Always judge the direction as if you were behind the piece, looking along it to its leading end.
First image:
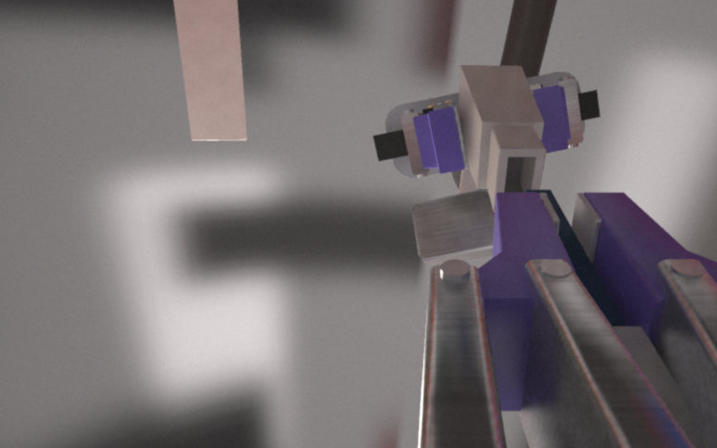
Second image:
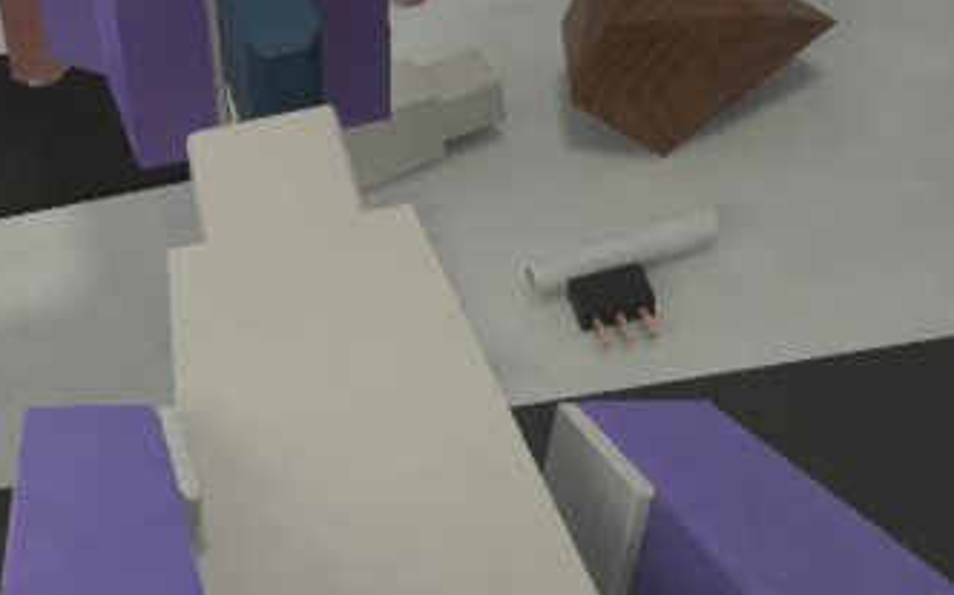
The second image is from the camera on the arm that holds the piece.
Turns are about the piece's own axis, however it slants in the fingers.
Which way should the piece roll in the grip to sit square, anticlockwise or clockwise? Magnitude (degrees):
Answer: 12.7° clockwise
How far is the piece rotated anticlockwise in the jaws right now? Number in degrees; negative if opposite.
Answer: 12.7
